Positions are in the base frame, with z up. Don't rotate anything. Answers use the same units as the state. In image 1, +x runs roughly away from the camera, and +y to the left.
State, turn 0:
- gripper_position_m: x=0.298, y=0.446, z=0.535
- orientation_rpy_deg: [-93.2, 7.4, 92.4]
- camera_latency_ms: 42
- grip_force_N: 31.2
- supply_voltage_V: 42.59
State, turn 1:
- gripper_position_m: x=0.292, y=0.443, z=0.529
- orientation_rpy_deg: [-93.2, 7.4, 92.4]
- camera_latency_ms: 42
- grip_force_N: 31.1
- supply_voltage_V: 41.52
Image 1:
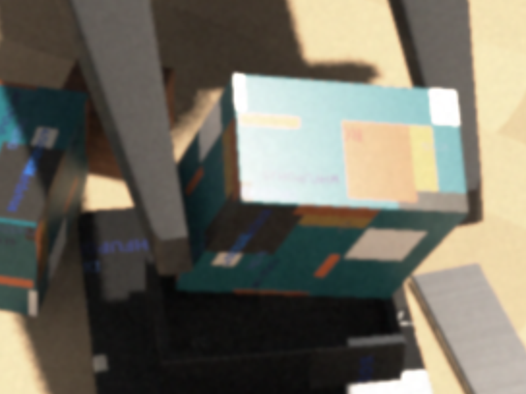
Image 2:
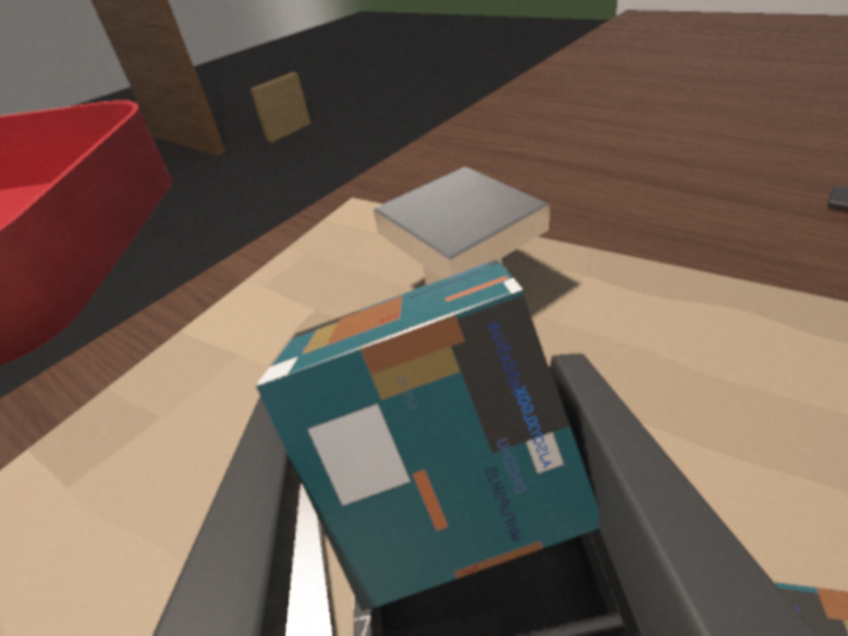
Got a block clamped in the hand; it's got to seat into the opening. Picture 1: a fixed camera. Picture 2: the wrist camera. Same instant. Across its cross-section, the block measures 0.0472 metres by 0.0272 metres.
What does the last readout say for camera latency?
42 ms

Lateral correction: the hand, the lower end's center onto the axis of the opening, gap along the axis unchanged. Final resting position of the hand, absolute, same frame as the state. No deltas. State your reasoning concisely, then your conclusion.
Now at x=0.292, y=0.443, z=0.529
Move by x=0.001, y=0.001, z=0.000
x: 0.292 + 0.001 = 0.293
y: 0.443 + 0.001 = 0.444
z: 0.529 + 0.000 = 0.529
Answer: x=0.293, y=0.444, z=0.529
